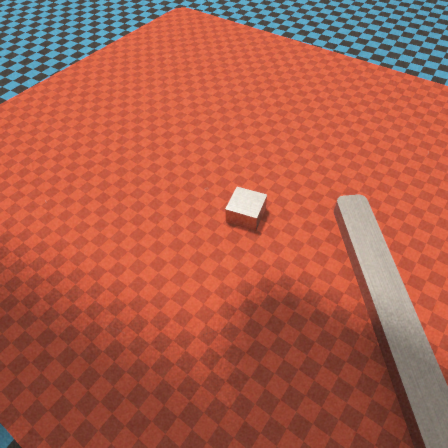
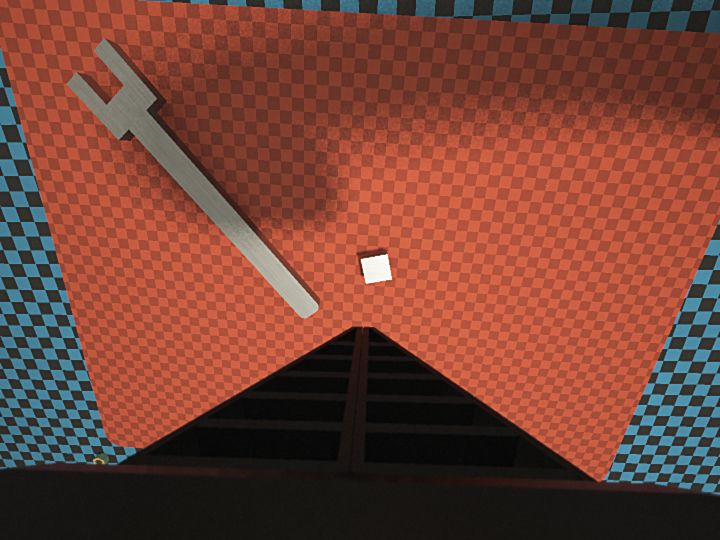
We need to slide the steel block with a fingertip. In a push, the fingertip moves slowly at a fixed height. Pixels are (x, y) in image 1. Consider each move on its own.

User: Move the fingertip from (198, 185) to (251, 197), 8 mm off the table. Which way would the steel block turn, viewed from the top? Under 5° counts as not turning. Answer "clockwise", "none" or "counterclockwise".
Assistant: clockwise

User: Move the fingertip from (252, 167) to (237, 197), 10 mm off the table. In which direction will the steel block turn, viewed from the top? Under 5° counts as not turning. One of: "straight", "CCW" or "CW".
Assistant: CCW

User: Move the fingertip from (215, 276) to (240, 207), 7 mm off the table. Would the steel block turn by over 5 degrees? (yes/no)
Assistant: yes
